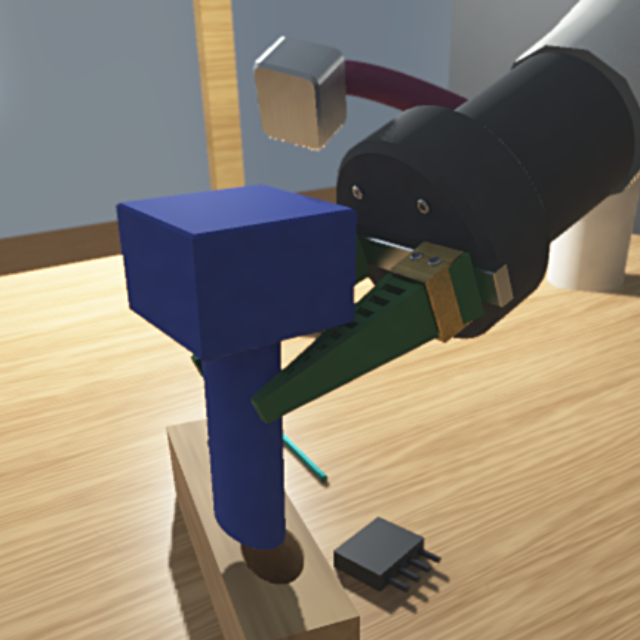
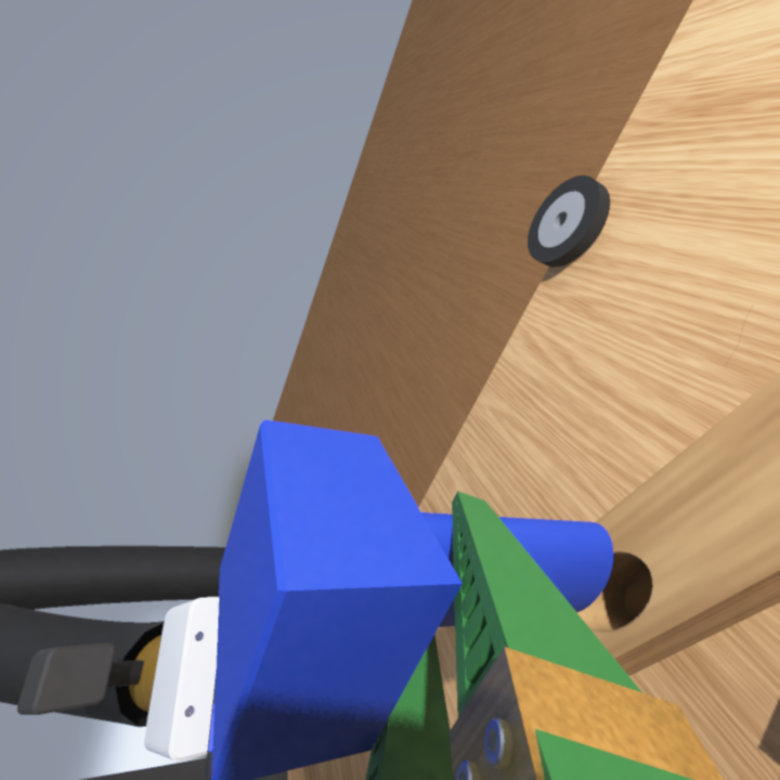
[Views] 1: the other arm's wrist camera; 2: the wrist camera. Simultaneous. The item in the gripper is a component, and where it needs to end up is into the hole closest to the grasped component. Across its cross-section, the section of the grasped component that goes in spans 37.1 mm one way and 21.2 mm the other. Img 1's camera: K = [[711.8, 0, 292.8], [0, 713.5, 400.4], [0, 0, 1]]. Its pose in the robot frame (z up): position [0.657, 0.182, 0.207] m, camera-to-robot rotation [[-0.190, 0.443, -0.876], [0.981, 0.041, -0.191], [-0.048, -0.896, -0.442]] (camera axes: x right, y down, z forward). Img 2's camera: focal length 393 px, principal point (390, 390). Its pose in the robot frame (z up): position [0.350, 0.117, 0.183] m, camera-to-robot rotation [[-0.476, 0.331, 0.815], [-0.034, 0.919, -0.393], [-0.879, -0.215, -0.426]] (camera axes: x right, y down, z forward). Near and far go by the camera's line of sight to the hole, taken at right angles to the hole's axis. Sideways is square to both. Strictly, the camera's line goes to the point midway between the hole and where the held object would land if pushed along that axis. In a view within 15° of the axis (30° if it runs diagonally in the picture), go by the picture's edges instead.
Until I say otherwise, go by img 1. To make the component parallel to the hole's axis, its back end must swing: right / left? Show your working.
Tip at (249, 522)
50 mm back along its center line: (242, 399)
If it were straight, that would be at (237, 399)
The difference has a component of 4.8 px right
At about 3.0 px/mm, that's 4.8 / 3.0 = 1.6 mm
Its back end leans asin(1.6 / 50) = 2° that way, so its tip points left
So: Left

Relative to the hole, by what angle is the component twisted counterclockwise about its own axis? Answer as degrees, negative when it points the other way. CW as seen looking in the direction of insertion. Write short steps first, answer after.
Across its tip, its midline runs from (225, 531) to (271, 513)
Matched to the hole, that would run from (223, 528) to (274, 517)
So it's rolled about 15° counterclockwise
So: 15

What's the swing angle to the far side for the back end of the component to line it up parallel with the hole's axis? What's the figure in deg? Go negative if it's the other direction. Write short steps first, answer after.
If it were straight, the component would be seen about 54° from end-on
It's seen about 54° from end-on
Its back end leans 54 - 54 = 0°
So: 0
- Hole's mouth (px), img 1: (272, 551)
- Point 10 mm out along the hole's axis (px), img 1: (270, 529)
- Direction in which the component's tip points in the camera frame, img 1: [0.02, 0.89, 0.45]
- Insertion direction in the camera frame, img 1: [0.05, 0.90, 0.44]
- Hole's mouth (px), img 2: (605, 592)
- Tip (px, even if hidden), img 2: (578, 568)
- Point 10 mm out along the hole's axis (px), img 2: (586, 592)
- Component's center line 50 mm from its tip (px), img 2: (465, 570)
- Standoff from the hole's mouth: 12.4 mm
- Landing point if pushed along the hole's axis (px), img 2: (600, 568)
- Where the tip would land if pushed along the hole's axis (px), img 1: (251, 549)
